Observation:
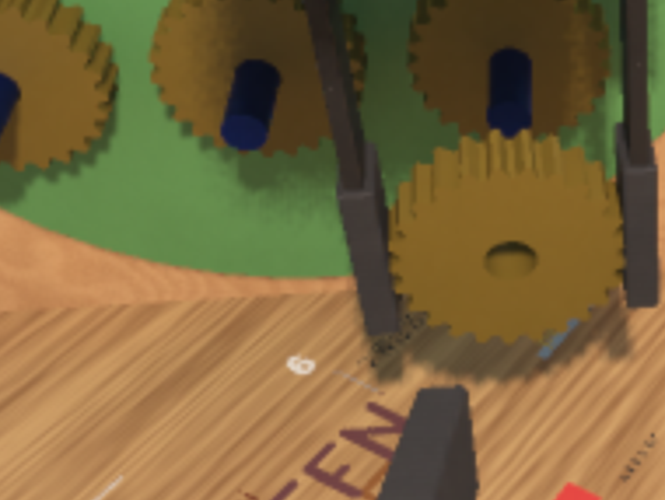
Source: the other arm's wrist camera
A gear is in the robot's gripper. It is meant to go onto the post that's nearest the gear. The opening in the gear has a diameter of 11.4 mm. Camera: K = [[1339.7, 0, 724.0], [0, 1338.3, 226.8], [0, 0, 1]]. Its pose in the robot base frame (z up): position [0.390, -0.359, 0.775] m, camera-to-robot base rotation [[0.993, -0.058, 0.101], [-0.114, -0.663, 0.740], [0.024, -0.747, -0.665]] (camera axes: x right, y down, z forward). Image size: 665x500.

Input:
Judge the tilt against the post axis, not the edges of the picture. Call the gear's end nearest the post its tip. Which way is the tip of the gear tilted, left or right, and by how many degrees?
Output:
Left, 3 degrees
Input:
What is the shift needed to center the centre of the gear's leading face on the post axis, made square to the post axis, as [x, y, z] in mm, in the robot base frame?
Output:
[0.1, 0.0, 0.0]
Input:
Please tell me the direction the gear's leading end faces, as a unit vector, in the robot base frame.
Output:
[-0.05, 1.00, 0.00]
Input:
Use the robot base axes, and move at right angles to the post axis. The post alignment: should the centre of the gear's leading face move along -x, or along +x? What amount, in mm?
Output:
0.1 mm +x
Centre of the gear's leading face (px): [508, 221]
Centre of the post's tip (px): [509, 120]
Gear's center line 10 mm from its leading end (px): [510, 252]
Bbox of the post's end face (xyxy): [487, 102, 532, 137]
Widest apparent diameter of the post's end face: 45 px
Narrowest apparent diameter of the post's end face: 36 px
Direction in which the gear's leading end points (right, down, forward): [-0.17, -0.66, 0.73]
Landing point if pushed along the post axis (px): [509, 120]
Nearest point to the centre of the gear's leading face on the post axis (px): [508, 221]
